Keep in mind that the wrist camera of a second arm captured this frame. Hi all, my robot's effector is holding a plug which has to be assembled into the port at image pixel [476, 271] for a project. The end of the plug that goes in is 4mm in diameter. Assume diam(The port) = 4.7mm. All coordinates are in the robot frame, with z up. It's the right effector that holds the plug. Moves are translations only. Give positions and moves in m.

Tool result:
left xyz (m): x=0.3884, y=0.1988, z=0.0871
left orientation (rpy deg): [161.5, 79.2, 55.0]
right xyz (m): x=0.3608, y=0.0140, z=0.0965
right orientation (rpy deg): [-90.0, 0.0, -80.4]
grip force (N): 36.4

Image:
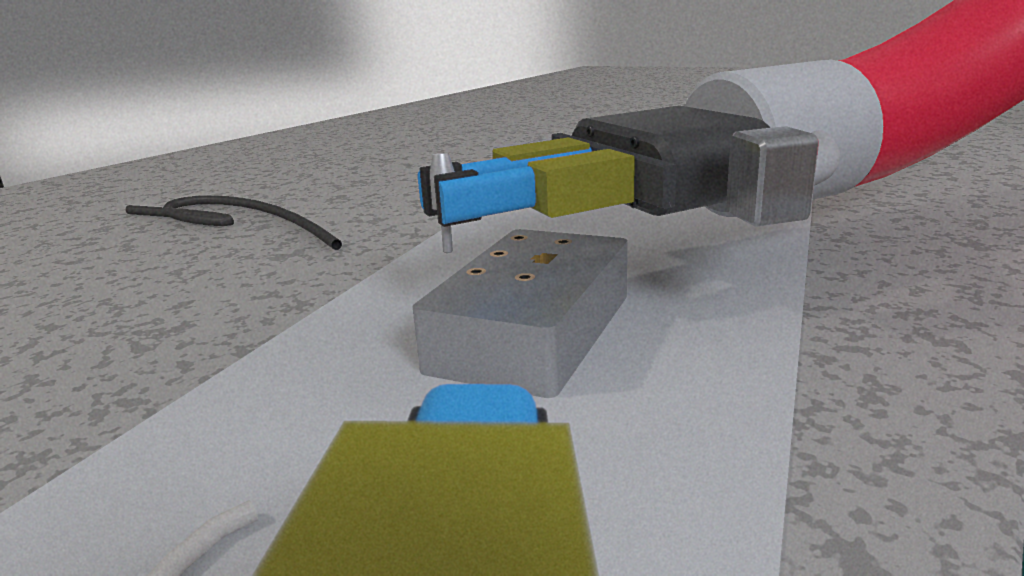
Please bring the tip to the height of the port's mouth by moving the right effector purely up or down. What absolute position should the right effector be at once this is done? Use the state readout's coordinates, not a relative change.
x=0.3608, y=0.0140, z=0.0858
